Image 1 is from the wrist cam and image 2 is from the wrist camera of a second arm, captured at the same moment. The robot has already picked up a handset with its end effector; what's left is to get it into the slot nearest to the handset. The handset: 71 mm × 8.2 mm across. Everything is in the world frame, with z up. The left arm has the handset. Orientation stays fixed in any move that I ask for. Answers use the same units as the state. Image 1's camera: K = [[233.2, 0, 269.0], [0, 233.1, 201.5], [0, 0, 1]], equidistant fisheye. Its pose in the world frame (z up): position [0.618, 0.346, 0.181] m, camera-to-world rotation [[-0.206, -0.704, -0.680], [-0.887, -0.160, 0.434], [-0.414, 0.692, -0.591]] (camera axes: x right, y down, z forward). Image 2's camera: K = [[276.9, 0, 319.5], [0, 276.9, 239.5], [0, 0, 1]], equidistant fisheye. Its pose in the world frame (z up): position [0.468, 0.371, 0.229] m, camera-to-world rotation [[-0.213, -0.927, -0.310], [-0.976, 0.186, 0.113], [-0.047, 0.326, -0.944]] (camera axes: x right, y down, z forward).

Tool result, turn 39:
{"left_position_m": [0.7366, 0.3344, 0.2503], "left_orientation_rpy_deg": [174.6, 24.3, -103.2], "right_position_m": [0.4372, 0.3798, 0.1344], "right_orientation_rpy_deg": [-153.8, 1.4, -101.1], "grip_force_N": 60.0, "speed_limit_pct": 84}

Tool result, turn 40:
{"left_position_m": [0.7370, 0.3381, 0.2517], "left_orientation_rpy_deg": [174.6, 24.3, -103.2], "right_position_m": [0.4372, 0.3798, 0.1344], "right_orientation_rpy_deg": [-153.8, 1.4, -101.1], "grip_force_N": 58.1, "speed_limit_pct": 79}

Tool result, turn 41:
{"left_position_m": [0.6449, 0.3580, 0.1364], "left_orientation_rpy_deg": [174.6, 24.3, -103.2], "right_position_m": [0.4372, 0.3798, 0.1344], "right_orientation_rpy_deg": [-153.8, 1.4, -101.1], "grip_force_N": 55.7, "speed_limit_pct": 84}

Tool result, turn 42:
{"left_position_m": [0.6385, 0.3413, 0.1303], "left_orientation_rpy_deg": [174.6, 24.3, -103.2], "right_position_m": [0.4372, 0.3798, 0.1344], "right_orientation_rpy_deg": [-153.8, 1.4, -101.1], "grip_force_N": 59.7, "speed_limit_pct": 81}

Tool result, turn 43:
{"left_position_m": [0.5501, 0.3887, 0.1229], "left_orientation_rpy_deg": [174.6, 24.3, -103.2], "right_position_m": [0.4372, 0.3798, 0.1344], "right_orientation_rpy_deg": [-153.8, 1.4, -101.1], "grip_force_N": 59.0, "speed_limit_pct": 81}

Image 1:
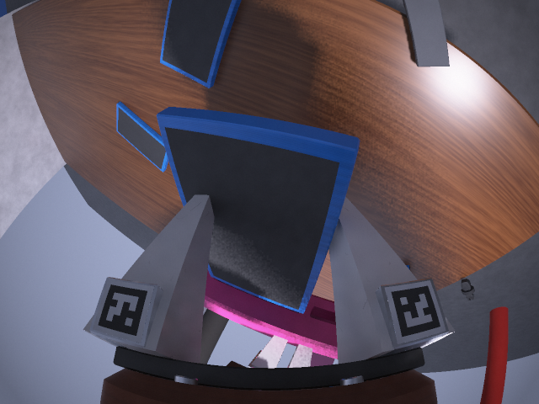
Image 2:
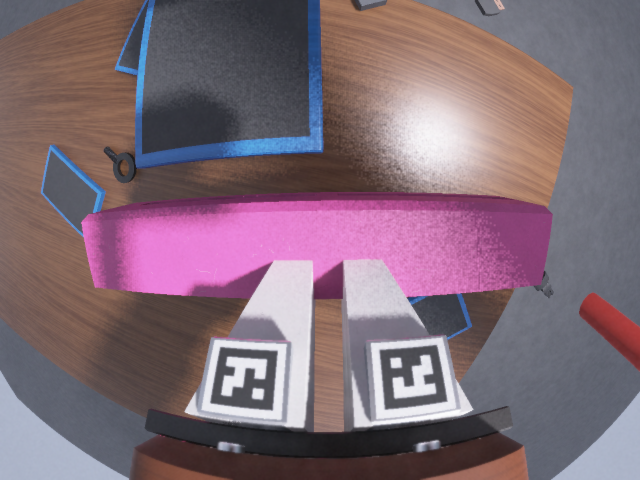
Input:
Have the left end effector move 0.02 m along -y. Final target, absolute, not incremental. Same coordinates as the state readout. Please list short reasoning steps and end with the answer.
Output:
Now at [0.5501, 0.3887, 0.1229]
Move by [0.0000, -0.0200, 0.0000]
x: 0.5501 + 0.0000 = 0.5501
y: 0.3887 - 0.0200 = 0.3687
z: 0.1229 + 0.0000 = 0.1229
So: [0.5501, 0.3687, 0.1229]
